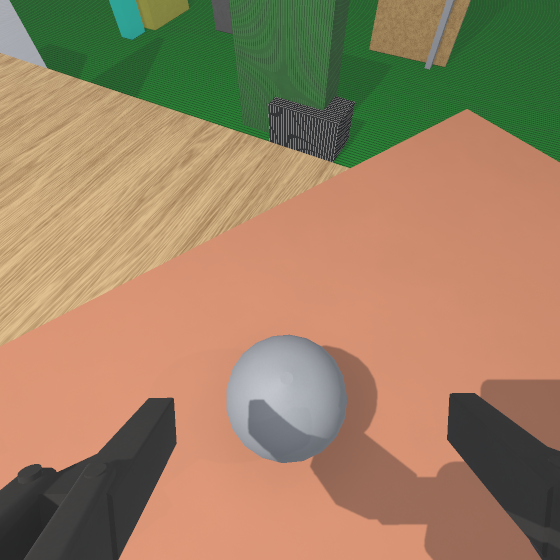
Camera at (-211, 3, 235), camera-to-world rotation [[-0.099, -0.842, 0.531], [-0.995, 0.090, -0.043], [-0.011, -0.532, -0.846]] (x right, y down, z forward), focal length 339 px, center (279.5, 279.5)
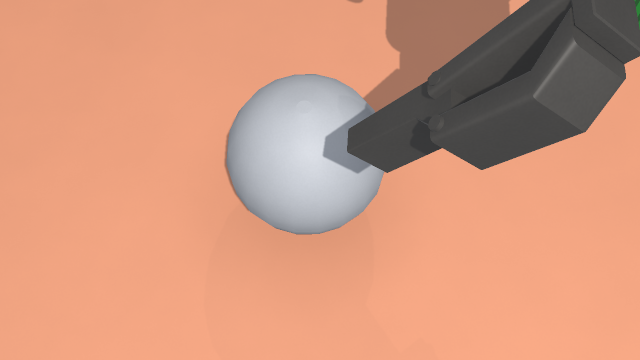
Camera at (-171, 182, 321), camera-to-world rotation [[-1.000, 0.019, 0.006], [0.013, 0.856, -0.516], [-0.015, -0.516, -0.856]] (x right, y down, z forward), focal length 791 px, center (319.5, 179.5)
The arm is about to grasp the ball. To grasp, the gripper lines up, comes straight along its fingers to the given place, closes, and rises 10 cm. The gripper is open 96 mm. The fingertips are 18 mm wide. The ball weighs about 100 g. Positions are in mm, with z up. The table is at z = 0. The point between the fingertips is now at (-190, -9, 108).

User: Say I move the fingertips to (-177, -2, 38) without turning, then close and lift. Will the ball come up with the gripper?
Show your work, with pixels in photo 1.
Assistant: Open fingertips: (198, 421) and (374, 418)
Their height above the table: 38 mm
Way in: clear.
The fingers overlap it by 22 mm from their tips.
Width at the pads: 63 mm
Once gripped, the pads press on it about 20° from head-on.
Weight: about 100 g
Center of mass: (286, 395)
The pads can hold that.
Answer: Yes.

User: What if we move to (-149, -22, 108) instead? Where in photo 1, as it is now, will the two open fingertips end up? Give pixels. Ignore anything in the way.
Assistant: (213, 314) and (443, 310)

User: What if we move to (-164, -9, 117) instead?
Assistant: (172, 341) and (433, 337)
